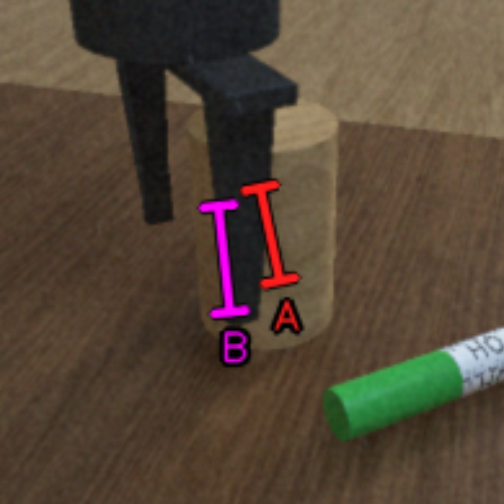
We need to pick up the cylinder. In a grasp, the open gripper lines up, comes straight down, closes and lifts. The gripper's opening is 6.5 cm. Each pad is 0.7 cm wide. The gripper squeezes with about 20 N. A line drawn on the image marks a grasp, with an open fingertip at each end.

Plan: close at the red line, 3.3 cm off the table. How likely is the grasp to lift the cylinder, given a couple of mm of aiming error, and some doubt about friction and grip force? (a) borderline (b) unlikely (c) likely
c
